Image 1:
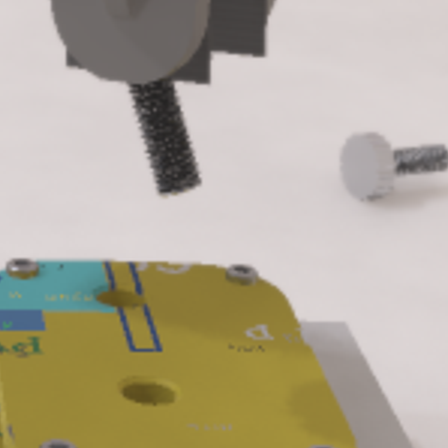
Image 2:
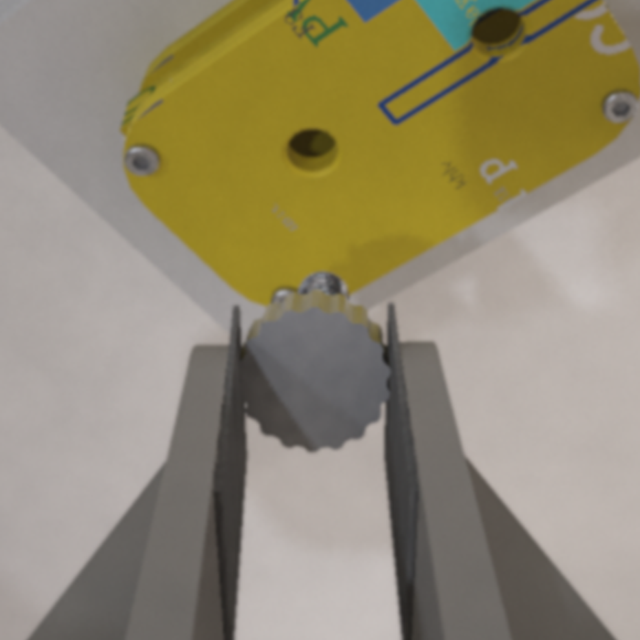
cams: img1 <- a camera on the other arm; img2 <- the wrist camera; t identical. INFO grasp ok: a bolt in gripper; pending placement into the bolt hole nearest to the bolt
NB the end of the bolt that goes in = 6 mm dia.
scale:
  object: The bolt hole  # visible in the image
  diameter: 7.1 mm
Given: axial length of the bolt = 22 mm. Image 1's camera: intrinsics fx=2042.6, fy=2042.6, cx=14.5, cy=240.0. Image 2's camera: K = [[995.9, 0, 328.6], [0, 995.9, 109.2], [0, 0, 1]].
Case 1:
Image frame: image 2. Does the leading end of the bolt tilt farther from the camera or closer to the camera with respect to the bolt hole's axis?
Farther

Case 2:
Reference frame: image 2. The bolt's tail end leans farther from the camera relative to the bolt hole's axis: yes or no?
No

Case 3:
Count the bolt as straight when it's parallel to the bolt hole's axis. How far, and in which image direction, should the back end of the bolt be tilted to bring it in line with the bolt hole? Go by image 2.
3.0° to the right

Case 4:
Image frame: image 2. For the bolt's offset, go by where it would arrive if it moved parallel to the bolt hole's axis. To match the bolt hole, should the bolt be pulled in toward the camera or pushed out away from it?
Pulled in

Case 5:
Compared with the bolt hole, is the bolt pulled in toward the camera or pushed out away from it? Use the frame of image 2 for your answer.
Pushed out
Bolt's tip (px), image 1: (180, 188)
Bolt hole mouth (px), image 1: (149, 390)
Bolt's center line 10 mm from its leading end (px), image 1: (158, 112)
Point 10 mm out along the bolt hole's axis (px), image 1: (156, 319)
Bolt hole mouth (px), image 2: (312, 153)
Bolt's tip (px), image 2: (323, 294)
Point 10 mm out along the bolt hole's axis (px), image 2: (312, 196)
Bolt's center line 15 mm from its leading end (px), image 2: (317, 348)
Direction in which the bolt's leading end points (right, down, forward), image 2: [0.04, -0.17, 0.98]
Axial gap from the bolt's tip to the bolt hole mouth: 27.6 mm
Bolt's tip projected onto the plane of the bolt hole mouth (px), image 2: (319, 159)
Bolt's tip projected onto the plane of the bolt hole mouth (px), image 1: (160, 389)

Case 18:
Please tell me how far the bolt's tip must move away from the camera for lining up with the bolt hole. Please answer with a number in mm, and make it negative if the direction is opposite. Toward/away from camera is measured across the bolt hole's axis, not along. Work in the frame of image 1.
-0.5
